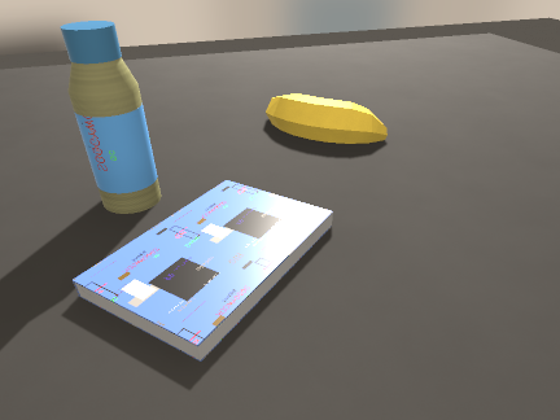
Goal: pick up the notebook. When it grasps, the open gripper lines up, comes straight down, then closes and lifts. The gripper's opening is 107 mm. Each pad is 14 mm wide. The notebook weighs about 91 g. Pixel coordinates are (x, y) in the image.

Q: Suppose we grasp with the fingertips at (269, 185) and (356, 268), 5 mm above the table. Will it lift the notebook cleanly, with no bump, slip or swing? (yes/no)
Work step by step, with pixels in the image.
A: Way in: clear.
The fingers overlap it by 6 mm from their tips.
They meet a corner or a slope.
That's too steep for friction to hold.
Answer: no
